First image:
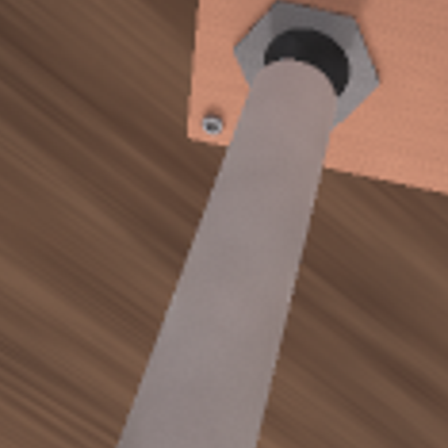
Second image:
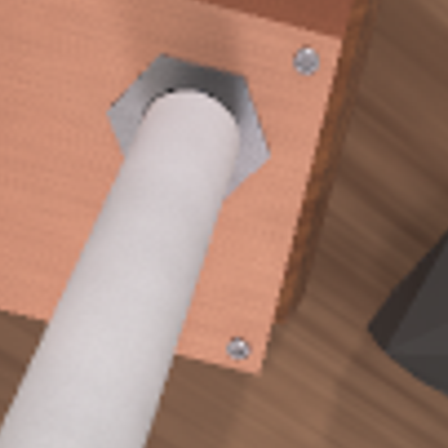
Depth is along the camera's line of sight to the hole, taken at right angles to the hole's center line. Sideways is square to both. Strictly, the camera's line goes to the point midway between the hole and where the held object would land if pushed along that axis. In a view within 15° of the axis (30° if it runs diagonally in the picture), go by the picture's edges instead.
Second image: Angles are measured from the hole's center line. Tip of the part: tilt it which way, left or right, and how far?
2° to the right
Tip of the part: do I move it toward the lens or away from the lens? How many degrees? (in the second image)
Away from the lens, 4°
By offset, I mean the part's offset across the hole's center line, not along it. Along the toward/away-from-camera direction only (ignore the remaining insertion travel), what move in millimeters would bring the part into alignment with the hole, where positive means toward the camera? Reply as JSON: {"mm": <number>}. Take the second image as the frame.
{"mm": -3.6}
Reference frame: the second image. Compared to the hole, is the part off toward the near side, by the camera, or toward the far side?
Toward the near side, 3.6 mm.
